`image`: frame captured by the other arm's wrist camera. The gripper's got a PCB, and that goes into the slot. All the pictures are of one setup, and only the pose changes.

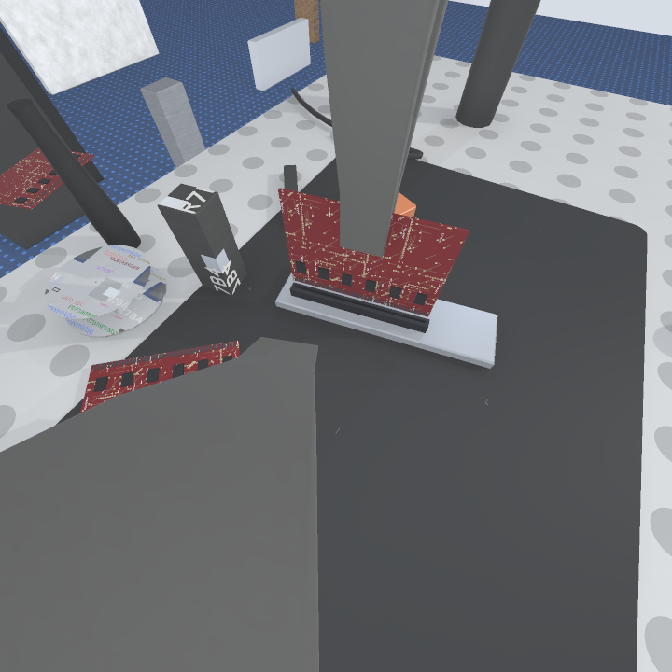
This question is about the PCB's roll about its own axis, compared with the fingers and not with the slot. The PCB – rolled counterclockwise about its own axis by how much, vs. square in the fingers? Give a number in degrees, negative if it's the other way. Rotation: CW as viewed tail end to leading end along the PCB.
0.0

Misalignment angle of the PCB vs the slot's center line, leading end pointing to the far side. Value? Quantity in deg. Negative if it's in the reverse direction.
0.0

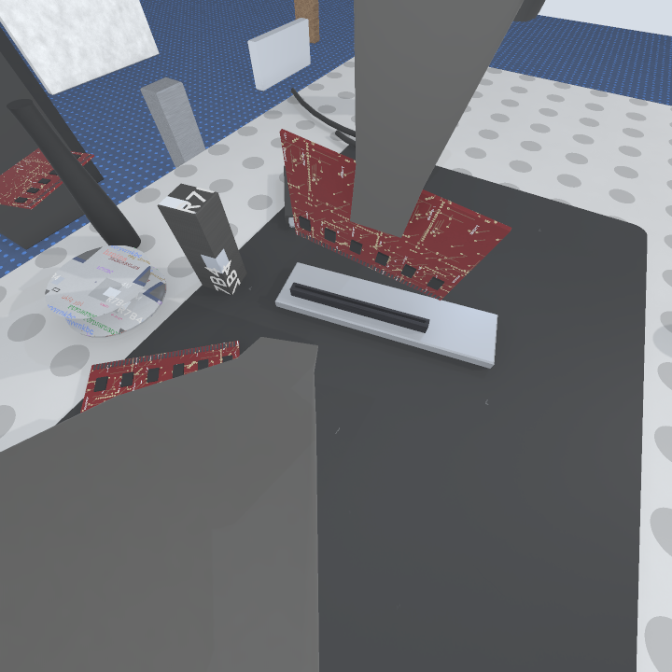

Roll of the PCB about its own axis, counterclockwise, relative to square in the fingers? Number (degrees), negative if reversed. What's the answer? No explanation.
-7.1

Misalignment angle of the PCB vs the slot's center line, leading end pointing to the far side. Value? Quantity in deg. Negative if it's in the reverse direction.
+15.8

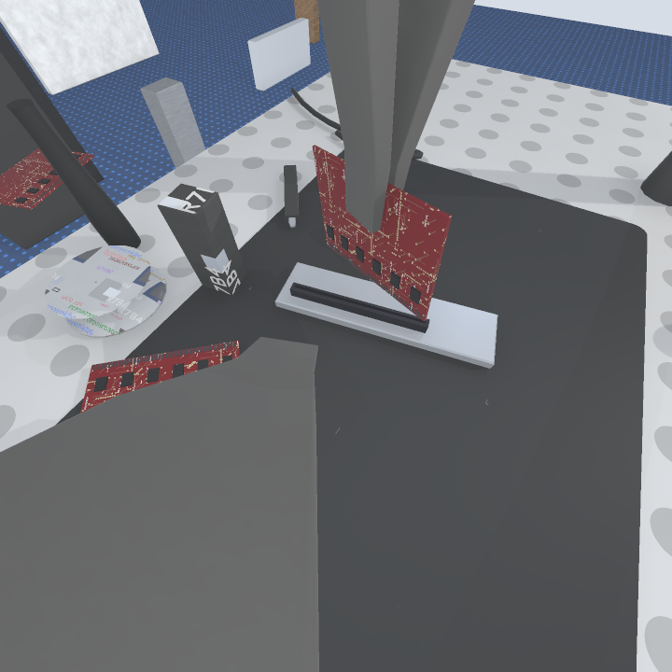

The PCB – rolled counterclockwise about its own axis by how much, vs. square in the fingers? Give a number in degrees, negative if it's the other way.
+4.3

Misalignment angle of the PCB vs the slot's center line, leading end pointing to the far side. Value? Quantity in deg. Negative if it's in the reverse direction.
-2.5

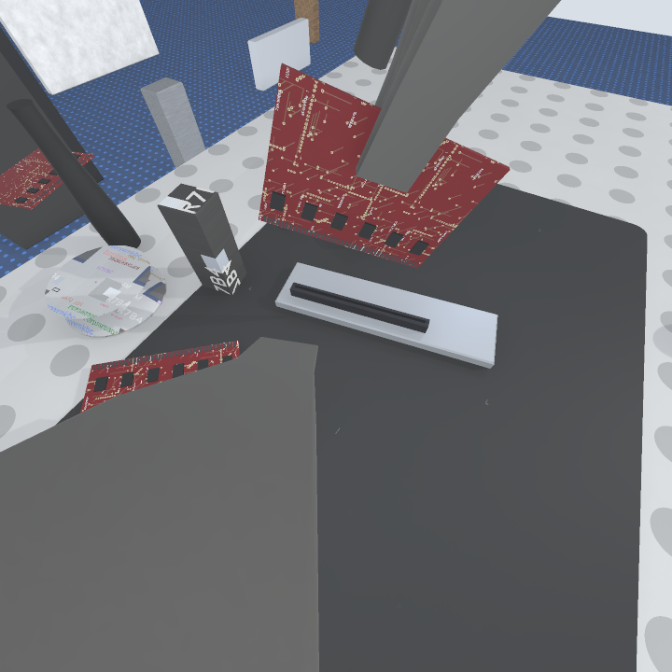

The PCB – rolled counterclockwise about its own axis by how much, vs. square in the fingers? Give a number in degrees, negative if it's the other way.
-3.7

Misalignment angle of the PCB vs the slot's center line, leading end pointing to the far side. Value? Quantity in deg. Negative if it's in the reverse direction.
+3.8
